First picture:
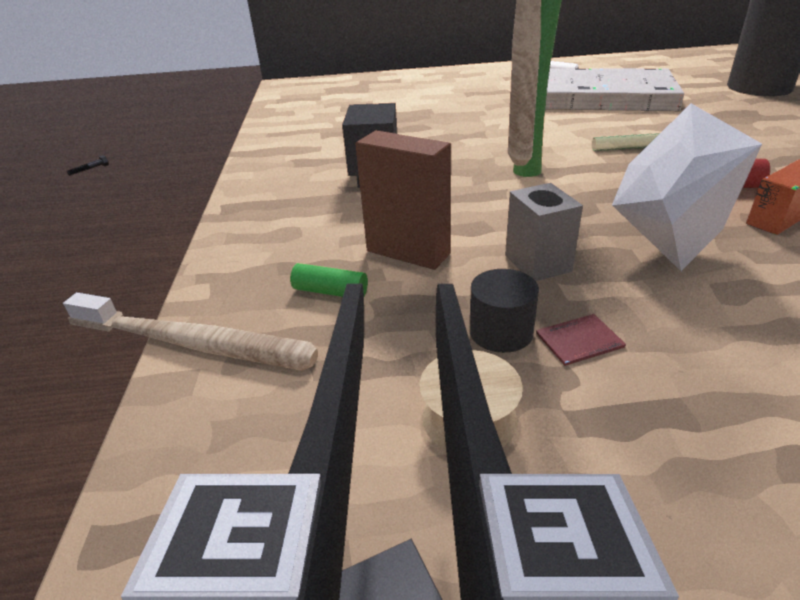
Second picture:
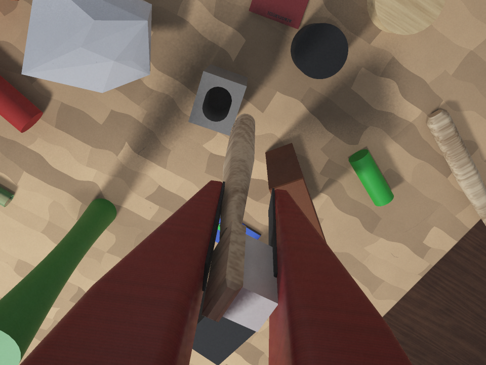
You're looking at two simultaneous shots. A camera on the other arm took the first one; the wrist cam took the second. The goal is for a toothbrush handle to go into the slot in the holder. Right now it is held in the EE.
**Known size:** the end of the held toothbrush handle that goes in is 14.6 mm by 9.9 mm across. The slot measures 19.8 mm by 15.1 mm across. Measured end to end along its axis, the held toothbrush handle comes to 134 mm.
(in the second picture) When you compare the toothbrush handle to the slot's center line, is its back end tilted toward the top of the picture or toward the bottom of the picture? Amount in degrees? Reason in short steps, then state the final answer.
Leading end at x=243, y=125
50 mm back along its center line: x=239, y=159
If it were straight, that would be at x=240, y=154
The difference has a component of 4.7 px toward the bottom of the picture
At about 2.4 px/mm, that's 4.7 / 2.4 = 2.0 mm
Its back end leans asin(2.0 / 50) = 2° that way, so its leading end points toward the top of the picture
=> Down, 2°

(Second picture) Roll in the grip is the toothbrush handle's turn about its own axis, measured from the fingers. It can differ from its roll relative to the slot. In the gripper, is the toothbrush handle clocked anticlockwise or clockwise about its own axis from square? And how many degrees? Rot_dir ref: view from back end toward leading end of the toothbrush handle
Clockwise, 21°

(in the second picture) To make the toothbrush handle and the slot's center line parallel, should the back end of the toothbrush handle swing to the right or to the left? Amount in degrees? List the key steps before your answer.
Leading end at x=243, y=125
50 mm back along its center line: x=239, y=159
If it were straight, that would be at x=240, y=154
The difference has a component of 1.4 px to the left
At about 2.52 px/mm, that's 1.4 / 2.52 = 0.6 mm
Its back end leans asin(0.6 / 50) = 1° that way, so its leading end points to the right
=> Right, 1°

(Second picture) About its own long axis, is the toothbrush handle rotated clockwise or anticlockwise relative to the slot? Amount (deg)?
Clockwise, 10°

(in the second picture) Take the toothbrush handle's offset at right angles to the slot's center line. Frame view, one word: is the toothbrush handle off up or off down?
down
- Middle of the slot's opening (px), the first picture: x=545, y=198
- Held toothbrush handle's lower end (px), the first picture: x=519, y=162
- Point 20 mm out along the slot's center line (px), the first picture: x=549, y=161
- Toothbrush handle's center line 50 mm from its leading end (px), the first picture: x=525, y=51
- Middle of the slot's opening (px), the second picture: x=217, y=104
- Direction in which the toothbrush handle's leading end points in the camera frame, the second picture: [0.03, -0.40, 0.91]
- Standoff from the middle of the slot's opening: 22.1 mm
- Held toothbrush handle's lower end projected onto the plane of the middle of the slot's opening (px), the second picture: x=244, y=115
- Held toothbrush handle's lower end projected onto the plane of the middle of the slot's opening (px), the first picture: x=515, y=203

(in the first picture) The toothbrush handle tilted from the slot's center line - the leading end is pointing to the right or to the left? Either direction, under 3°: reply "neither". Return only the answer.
neither
